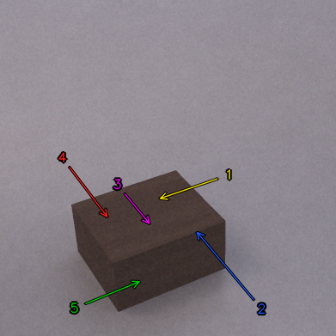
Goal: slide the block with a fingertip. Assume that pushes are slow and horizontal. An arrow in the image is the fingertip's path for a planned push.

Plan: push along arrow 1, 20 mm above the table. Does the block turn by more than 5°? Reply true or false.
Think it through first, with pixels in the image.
The push goes from [217, 178] to [160, 198].
In the image, it goes mostly left.
The center of mass is at [148, 236].
The push's line passes above the center of mass.
Pushing left, above the center of mass, turns it counterclockwise.
Answer: true
